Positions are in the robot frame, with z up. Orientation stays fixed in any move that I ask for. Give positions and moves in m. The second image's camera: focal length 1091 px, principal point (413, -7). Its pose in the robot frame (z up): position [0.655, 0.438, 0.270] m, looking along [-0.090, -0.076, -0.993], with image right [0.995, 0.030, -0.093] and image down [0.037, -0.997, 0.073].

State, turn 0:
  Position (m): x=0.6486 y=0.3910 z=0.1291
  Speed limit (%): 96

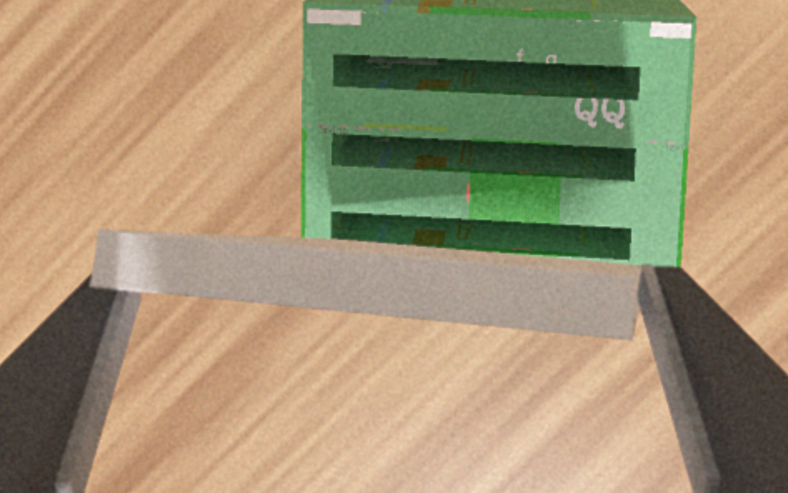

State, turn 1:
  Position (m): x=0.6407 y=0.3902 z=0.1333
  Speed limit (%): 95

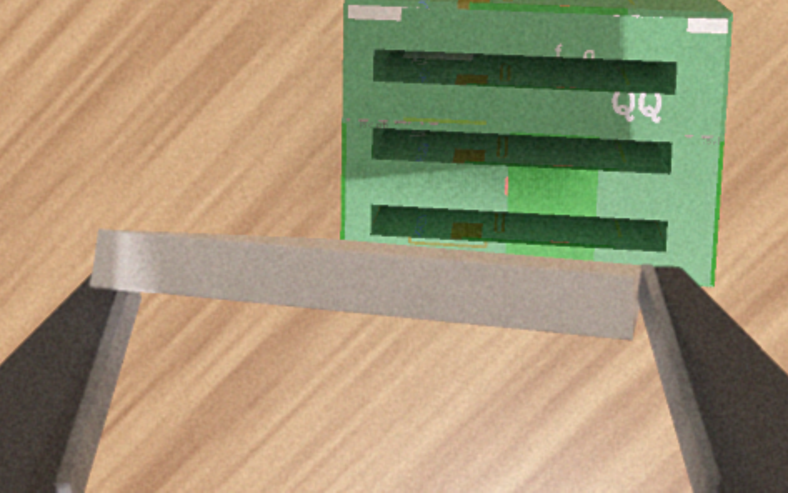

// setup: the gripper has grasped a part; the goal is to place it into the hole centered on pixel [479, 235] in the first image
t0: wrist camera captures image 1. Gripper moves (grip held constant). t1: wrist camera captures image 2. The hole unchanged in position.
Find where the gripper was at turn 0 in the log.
x=0.6486 y=0.3910 z=0.1291
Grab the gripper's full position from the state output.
x=0.6407 y=0.3902 z=0.1333
